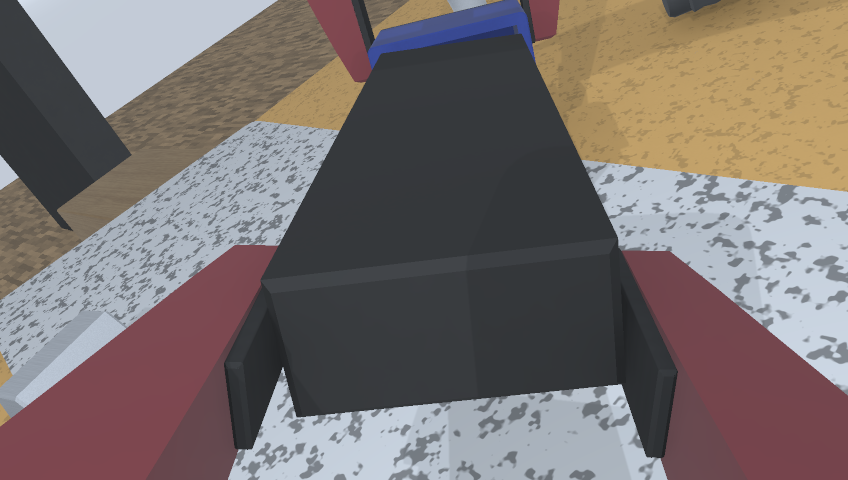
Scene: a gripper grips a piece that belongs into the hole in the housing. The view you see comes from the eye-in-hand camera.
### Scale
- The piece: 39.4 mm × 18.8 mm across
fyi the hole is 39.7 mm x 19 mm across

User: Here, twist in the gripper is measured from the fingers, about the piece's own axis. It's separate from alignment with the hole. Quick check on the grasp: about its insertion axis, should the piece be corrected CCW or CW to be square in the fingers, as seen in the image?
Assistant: CW
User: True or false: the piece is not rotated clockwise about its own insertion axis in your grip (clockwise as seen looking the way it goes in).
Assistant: True
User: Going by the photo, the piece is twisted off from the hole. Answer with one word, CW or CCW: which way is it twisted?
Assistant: CW
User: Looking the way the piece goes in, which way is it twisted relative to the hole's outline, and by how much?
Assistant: Clockwise, 5°
